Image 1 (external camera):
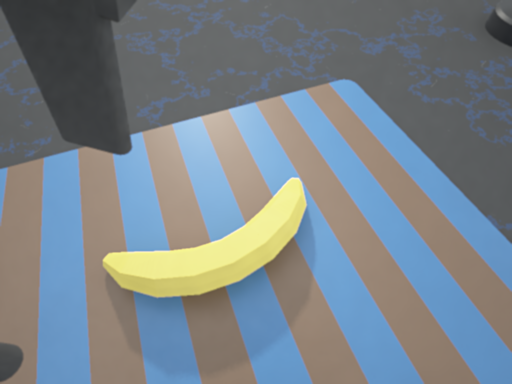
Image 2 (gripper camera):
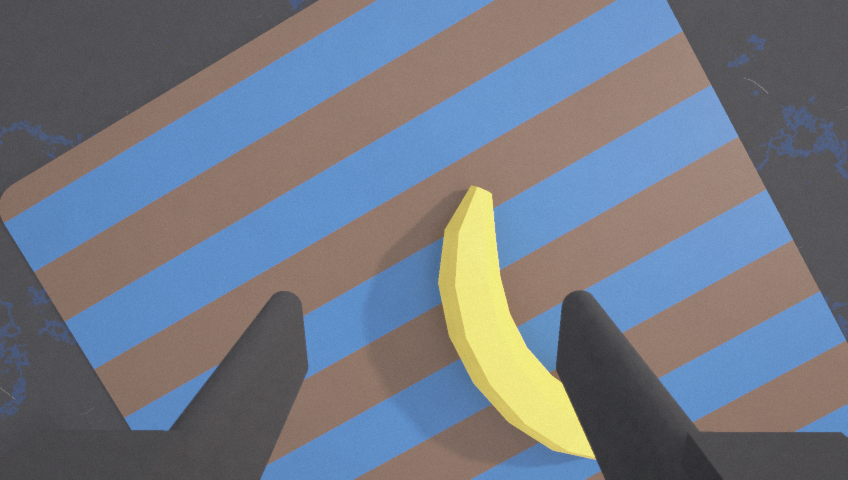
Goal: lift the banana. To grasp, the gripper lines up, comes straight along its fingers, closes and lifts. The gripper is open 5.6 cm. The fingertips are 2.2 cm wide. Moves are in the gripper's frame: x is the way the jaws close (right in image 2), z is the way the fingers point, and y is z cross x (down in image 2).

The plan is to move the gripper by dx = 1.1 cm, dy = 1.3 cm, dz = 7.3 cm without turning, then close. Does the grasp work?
No.

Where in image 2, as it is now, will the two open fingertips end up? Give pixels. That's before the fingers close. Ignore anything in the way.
[386, 266] and [531, 266]
